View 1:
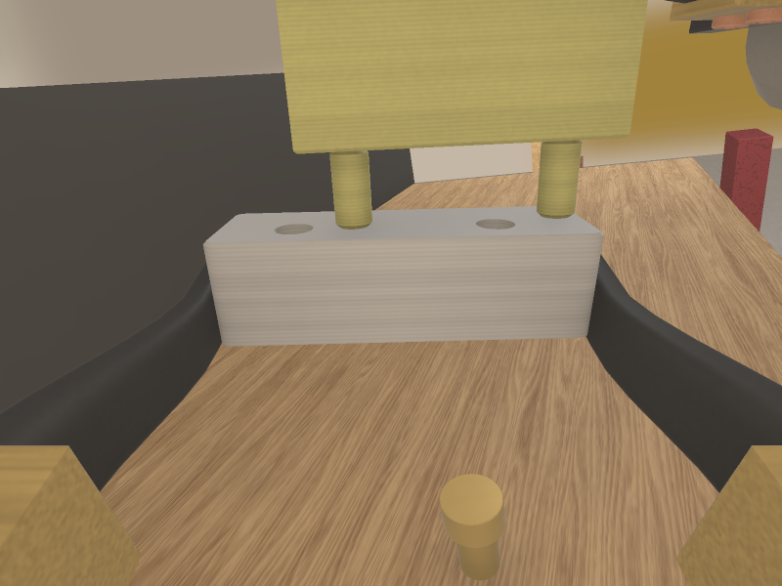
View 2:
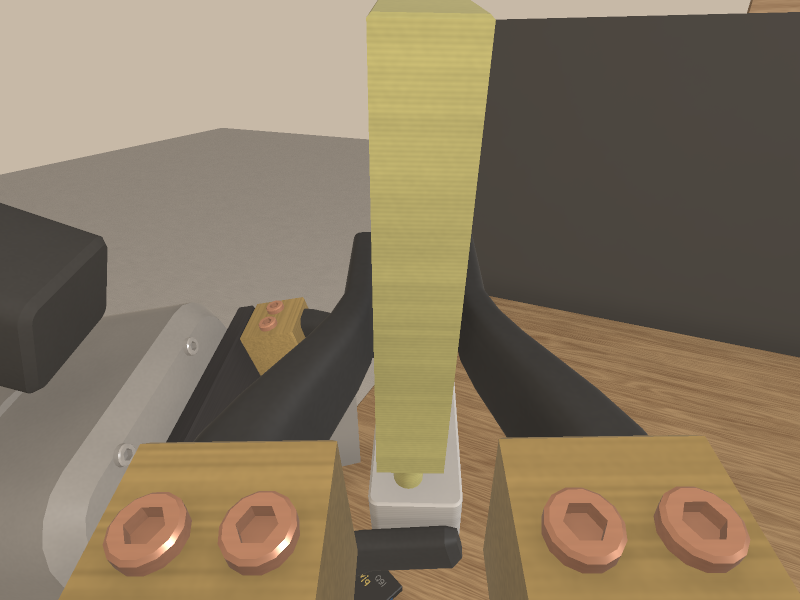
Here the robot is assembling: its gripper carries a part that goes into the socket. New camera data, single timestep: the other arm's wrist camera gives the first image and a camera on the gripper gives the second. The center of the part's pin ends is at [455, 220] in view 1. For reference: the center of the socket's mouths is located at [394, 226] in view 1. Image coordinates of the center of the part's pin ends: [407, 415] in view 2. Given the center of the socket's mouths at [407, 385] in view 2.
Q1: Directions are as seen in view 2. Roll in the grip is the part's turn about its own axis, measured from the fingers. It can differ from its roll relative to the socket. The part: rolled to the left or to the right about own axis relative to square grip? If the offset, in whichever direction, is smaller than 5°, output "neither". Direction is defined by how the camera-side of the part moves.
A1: neither
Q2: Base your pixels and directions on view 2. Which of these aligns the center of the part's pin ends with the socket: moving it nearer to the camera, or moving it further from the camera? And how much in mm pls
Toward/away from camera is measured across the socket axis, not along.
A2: Further, 9.0 mm
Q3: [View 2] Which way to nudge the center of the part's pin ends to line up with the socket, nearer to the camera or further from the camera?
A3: Further
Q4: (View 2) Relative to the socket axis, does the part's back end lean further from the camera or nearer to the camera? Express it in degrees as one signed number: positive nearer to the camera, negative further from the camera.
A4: -1.1
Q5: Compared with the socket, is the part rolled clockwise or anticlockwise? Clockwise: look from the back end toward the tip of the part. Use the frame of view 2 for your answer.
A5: Anticlockwise
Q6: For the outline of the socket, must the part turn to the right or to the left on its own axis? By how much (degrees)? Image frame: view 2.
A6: Left, 1.7°
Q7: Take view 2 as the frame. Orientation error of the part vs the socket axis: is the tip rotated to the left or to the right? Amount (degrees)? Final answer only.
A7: Left, 2.4°
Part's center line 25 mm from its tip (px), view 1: [456, 30]
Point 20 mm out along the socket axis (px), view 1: [391, 78]
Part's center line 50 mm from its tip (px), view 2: [416, 195]
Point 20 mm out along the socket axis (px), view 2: [405, 317]
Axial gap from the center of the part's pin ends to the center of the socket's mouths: 0.5 mm
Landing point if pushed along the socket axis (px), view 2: [407, 416]
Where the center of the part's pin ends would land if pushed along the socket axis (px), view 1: [455, 224]
